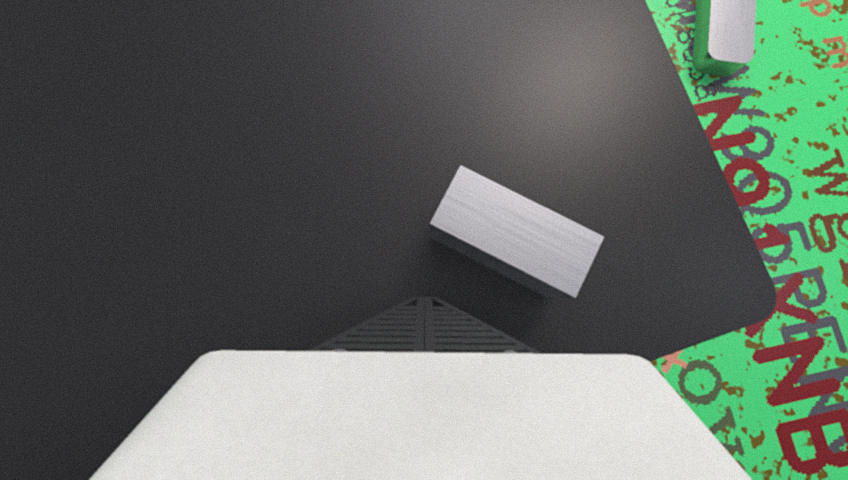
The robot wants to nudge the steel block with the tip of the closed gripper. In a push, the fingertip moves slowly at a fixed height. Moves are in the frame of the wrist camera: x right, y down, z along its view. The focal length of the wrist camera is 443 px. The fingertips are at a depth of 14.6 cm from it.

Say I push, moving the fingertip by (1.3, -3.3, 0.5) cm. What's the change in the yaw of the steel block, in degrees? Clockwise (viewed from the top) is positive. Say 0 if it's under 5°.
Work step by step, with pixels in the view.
The push goes from (424, 304) to (461, 206).
In the view, it goes mostly up.
The center of mass is at (508, 236).
The push's line passes left of the center of mass.
Pushing up, left of the center of mass, turns it clockwise.
Answer: 32
